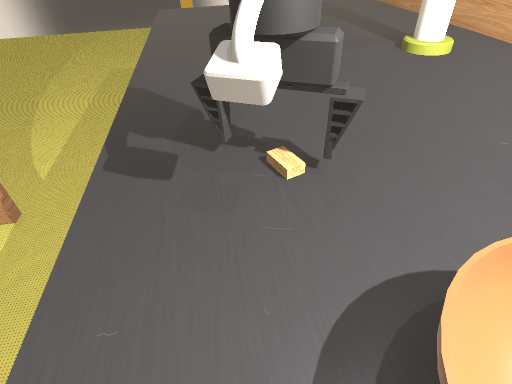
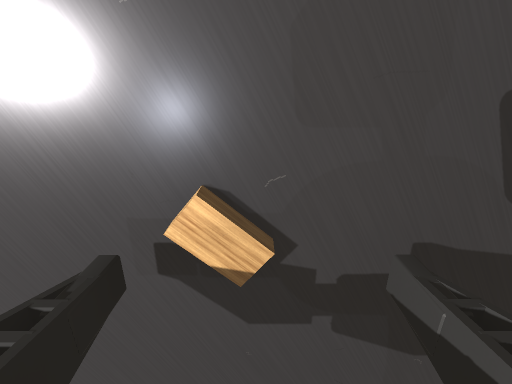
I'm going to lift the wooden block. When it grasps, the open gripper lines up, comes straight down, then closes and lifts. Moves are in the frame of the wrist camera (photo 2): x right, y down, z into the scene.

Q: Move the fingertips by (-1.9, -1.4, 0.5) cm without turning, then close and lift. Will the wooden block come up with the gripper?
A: Yes
